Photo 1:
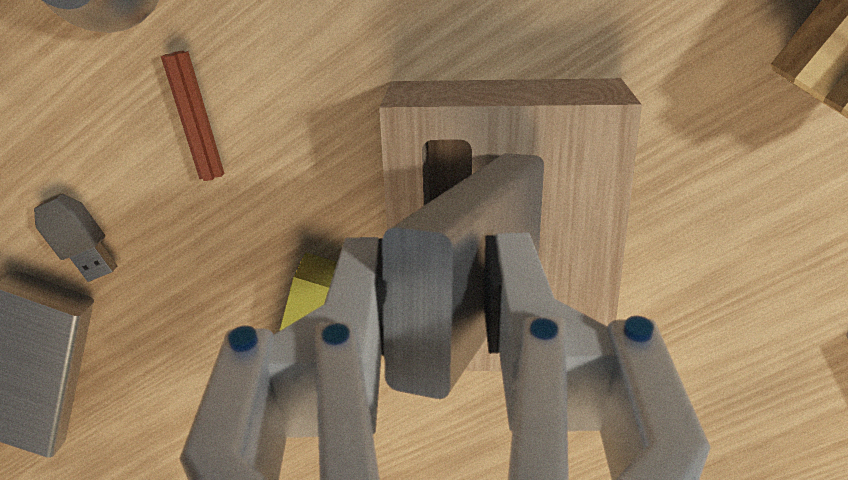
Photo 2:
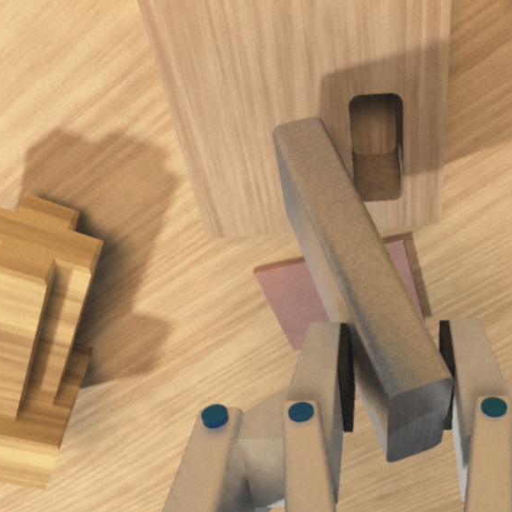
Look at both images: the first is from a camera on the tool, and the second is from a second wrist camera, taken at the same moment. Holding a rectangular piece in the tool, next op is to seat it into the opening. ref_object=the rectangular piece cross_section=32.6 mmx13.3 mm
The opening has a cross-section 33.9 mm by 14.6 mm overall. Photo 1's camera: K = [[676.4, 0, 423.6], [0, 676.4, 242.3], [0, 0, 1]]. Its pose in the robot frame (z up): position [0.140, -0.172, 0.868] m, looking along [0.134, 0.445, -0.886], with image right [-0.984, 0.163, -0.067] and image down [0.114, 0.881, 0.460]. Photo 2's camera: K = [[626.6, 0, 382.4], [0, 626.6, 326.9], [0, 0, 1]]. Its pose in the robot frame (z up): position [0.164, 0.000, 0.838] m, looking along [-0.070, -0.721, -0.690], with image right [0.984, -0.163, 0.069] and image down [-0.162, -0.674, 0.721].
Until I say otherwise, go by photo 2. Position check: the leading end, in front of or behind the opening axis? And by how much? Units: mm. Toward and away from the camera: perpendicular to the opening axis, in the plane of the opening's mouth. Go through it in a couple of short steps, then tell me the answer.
Photo 2: leading end at (303, 170), opening at (377, 151)
Photo 1: leading end at (518, 210), opening at (447, 193)
Let g be the gap along the axis, d the offset away from photo 2's camera, and s the offset to the right in photo 2
s ≈ -20.7 mm
In photo 2 it looks 2.5 mm out along the axis: 0.51 g + 0.85 d + 0.09 s = 2.5
In photo 1 it looks 3.0 mm out along the axis: 0.4 g - 0.92 d + 0.06 s = 3.0
Solving: g = 9.4 mm, d = -0.5 mm
Final answer: 0.5 mm in front
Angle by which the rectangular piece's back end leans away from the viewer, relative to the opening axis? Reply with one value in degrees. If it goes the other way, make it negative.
10
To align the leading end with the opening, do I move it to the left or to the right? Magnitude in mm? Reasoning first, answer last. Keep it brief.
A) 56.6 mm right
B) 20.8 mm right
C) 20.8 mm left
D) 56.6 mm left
Leading end at (303, 170), opening at (377, 151)
Gap along the axis ≈ 9.5 mm
Pushed straight in, it lands at (304, 151)
Its miss has a component of 73.7 px to the left
Scale that way ≈ 3.55 px/mm
Offset = 73.7 / 3.55 = 20.8 mm
Final answer: B
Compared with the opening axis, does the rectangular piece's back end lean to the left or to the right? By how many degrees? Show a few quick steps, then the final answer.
Leading end at (303, 170)
50 mm back along its center line: (366, 311)
If it were straight, that would be at (299, 297)
The difference has a component of 66.1 px to the right
At about 4.51 px/mm, that's 66.1 / 4.51 = 14.7 mm
Its back end leans asin(14.7 / 50) = 17° that way, so its leading end points to the left
Final answer: 17° right
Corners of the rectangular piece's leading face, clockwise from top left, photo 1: (498, 152), (544, 155), (538, 266), (494, 261)
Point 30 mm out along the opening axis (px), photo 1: (443, 238)
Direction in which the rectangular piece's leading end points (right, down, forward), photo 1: [0.35, -0.28, 0.89]
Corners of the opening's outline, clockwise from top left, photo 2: (347, 95), (403, 92), (403, 199), (355, 202)
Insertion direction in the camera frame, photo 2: [-0.07, -0.72, 0.69]
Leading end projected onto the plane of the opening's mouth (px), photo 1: (516, 197)
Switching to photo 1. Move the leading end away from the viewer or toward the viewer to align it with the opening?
Toward
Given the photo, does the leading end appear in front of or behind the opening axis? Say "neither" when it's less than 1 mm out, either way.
Behind
